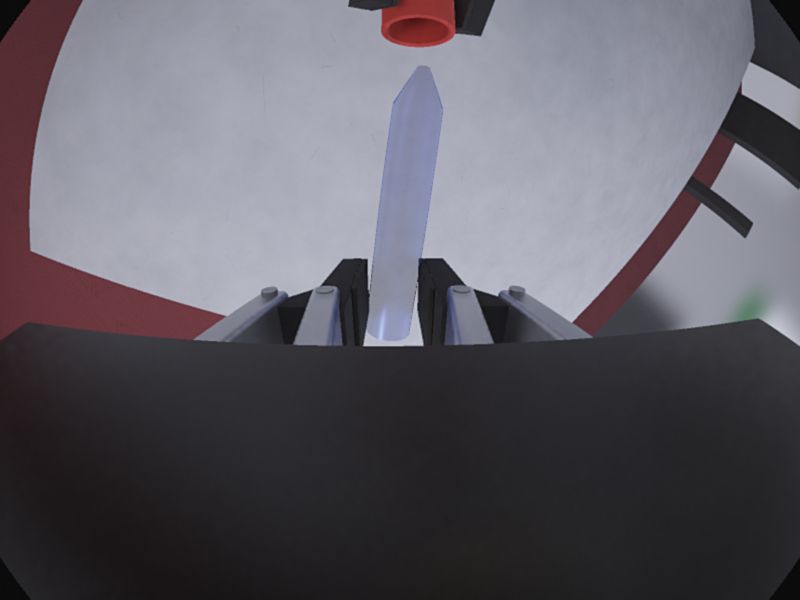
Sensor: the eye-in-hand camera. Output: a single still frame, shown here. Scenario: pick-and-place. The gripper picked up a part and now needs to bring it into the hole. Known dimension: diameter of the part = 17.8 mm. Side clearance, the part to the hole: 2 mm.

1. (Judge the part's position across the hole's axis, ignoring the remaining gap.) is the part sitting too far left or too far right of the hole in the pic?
too far right
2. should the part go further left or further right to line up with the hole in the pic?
further left
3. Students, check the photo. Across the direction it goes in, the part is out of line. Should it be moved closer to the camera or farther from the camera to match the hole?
Closer
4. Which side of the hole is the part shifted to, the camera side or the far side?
The far side, 2 mm.
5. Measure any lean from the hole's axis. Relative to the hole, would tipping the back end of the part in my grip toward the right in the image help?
Yes
